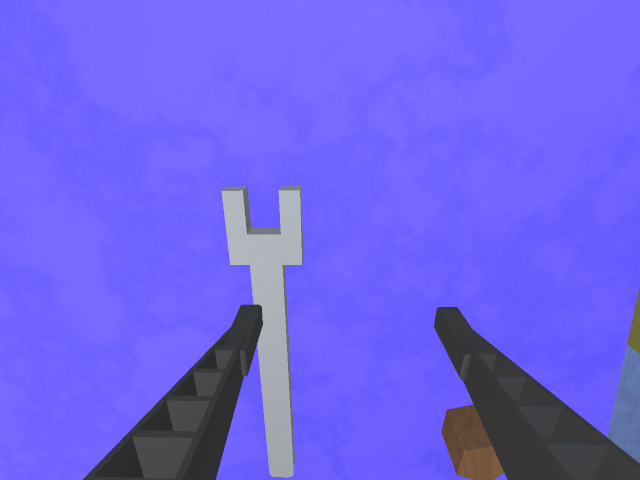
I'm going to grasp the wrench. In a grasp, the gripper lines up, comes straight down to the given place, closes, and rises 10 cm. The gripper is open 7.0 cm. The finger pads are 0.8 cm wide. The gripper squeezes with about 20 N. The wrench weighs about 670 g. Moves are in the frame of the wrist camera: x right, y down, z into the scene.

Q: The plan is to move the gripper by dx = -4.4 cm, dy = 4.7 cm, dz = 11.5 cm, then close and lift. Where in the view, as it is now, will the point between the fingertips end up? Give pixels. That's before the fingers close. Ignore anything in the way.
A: (276, 342)

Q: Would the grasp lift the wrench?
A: Yes.

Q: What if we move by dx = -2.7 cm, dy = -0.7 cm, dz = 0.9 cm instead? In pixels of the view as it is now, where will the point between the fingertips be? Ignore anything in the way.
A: (284, 295)

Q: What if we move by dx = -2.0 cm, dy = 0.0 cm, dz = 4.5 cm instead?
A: (304, 296)
